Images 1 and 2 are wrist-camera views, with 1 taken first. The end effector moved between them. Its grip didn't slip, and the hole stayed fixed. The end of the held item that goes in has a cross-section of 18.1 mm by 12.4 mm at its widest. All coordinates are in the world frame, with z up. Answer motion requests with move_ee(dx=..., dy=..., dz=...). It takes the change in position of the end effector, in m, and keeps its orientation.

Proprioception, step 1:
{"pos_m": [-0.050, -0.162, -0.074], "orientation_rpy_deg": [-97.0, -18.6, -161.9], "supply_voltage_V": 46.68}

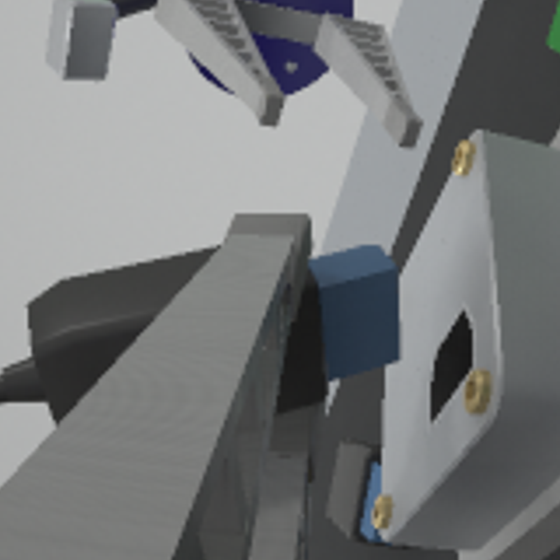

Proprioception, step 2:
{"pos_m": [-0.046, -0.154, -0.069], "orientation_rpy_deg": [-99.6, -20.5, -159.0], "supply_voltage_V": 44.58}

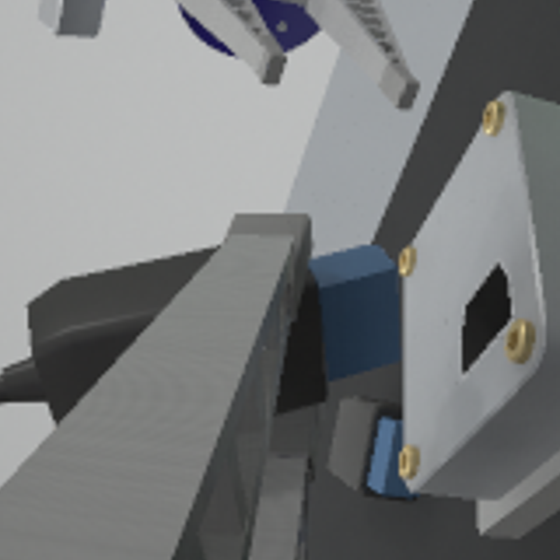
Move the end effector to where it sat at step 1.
move_ee(dx=-0.004, dy=-0.008, dz=-0.005)
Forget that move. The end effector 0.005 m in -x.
move_ee(dx=-0.005, dy=0.000, dz=0.000)
